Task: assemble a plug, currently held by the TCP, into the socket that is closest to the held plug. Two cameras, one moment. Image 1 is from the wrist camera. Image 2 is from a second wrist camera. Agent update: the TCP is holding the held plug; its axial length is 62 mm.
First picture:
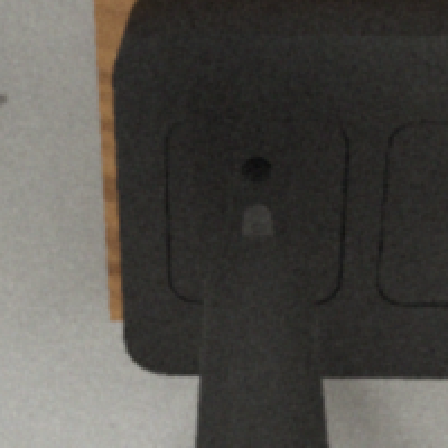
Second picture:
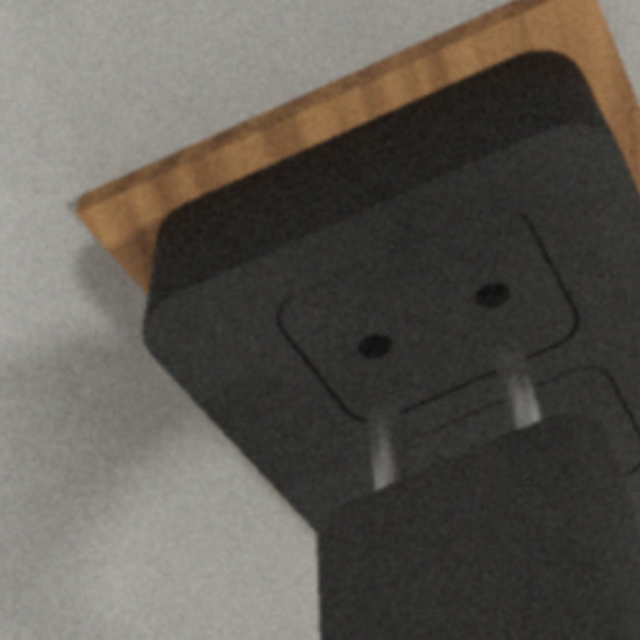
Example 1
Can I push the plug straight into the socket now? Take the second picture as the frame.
Yes. It's lined up and straight, so slide it straight in.
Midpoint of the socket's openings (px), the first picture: [256, 215]
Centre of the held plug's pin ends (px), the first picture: [256, 263]
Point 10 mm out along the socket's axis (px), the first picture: [256, 255]
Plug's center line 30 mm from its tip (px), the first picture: [258, 429]
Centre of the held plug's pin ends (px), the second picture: [446, 385]
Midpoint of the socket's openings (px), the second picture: [433, 321]
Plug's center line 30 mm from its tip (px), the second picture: [485, 604]
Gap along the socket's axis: 11.9 mm
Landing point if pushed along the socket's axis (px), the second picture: [434, 320]
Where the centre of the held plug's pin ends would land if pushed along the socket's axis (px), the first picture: [256, 214]

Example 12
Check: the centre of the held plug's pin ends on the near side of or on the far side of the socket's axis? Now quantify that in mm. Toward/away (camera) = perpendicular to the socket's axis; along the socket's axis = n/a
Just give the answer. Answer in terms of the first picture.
Near side, 0.1 mm

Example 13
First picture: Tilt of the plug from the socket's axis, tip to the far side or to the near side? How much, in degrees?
Near side, 0.1 degrees
